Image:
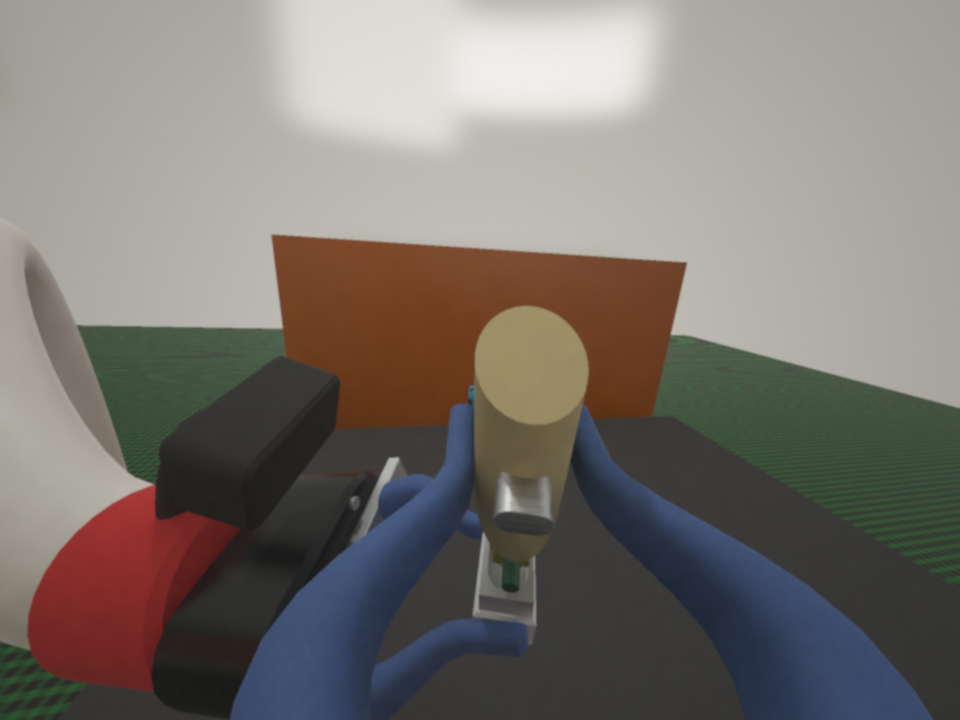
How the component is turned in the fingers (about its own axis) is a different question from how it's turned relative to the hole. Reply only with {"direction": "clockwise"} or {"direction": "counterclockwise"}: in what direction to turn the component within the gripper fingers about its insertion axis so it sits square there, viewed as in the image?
{"direction": "counterclockwise"}
